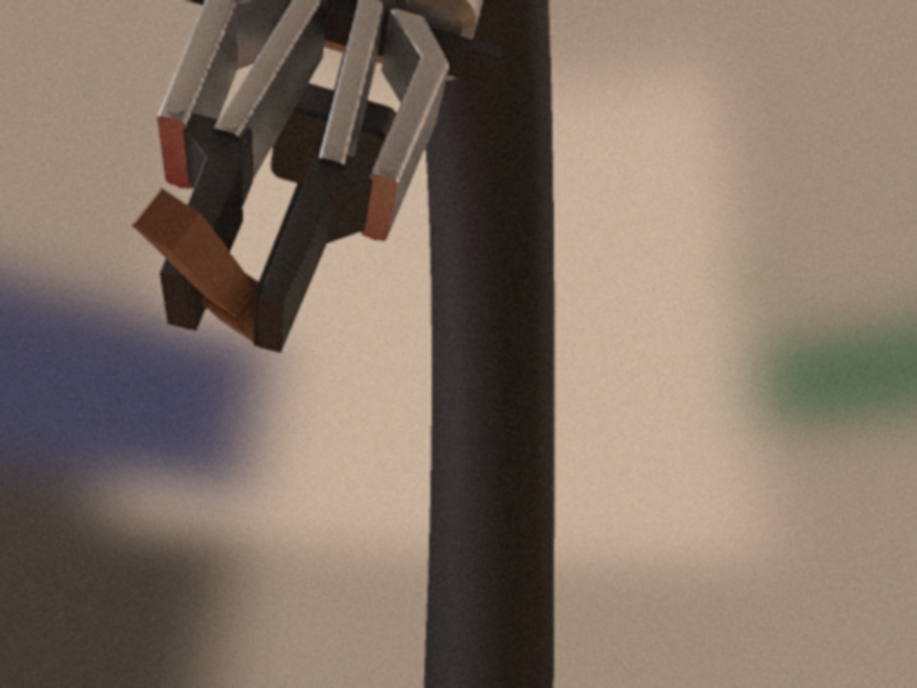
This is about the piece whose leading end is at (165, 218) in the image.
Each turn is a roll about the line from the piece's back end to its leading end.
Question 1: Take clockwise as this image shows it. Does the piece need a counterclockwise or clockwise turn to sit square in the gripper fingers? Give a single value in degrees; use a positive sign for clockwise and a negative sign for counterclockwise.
-20
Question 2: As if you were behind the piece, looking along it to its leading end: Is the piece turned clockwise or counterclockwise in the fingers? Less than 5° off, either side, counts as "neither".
counterclockwise
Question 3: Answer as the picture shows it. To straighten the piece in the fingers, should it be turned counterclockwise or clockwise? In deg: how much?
20° counterclockwise
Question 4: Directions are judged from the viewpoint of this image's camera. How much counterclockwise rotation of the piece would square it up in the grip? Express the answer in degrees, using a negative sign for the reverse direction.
20
